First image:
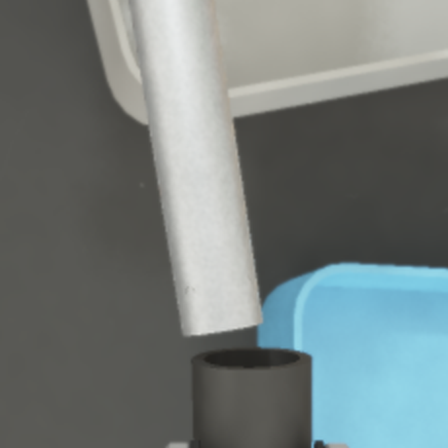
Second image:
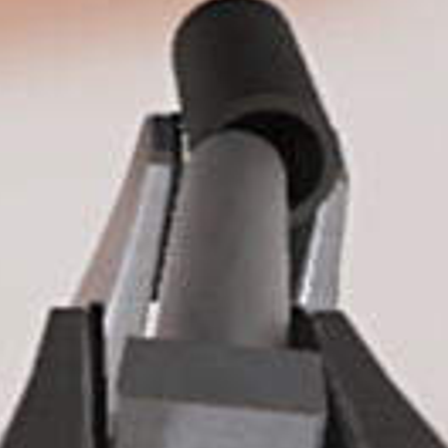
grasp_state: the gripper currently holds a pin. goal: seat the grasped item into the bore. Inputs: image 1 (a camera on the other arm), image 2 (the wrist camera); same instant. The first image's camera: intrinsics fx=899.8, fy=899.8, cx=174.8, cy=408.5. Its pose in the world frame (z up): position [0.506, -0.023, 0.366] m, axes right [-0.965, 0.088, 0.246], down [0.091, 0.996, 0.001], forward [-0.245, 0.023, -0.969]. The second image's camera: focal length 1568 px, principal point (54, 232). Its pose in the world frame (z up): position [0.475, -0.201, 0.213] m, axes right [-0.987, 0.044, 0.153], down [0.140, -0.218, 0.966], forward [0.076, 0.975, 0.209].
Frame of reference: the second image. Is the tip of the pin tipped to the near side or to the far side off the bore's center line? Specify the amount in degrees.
far side, 9°

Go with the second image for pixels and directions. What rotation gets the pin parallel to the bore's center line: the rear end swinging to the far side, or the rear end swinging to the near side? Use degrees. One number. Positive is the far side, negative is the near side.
9

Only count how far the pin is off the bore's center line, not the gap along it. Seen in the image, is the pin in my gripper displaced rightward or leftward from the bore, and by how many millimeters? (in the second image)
Leftward, 3.9 mm

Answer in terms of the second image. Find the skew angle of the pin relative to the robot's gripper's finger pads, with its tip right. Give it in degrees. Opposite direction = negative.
7

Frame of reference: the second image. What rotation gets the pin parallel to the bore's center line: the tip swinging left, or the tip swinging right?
left
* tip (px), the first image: (222, 328)
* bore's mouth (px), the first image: (251, 358)
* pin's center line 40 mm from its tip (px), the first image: (176, 29)
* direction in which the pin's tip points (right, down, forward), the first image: [0.16, 0.98, 0.13]
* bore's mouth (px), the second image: (265, 164)
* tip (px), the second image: (233, 180)
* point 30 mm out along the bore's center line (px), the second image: (301, 286)
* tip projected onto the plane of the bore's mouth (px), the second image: (230, 165)
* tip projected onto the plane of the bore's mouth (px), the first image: (223, 359)
